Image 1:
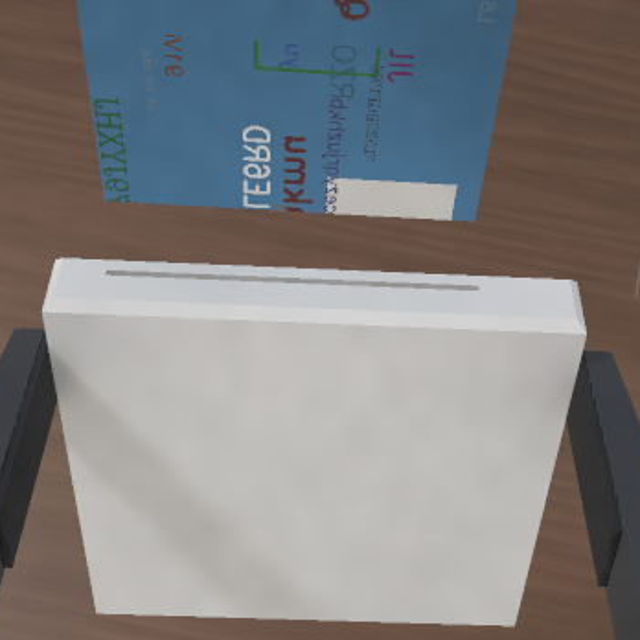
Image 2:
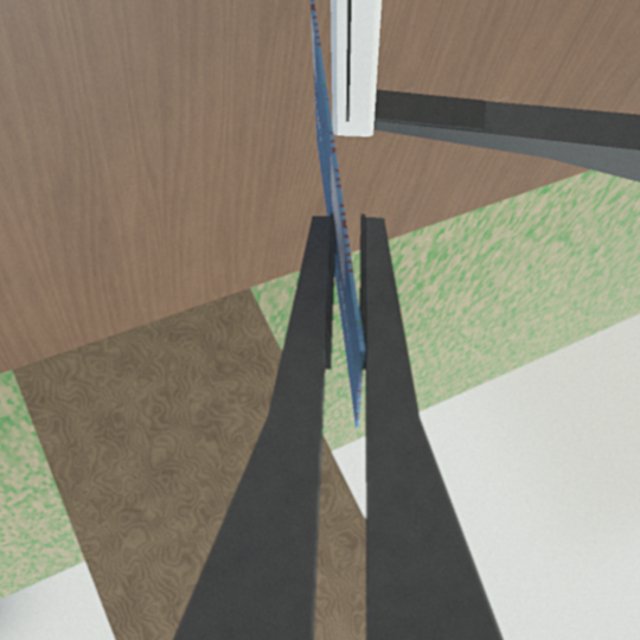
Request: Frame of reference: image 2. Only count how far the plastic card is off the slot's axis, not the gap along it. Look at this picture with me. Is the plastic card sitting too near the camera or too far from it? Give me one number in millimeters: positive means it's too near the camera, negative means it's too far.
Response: -1.0 mm
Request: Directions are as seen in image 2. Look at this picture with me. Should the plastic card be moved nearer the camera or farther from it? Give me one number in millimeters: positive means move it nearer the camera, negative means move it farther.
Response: +1.0 mm
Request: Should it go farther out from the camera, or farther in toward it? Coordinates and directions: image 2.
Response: Farther in toward the camera, 1.0 mm.
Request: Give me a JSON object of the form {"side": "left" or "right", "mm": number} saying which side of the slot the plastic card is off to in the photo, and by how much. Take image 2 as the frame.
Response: {"side": "left", "mm": 8.4}
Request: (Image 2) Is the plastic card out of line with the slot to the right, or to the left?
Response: left
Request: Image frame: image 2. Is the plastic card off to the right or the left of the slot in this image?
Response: The left
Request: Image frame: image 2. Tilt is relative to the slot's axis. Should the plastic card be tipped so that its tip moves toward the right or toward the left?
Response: Its tip should move toward the right.
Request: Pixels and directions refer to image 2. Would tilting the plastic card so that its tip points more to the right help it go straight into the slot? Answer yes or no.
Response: yes
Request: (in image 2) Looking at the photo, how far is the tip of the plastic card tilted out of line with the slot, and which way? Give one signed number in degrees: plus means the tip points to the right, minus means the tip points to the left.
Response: -8°
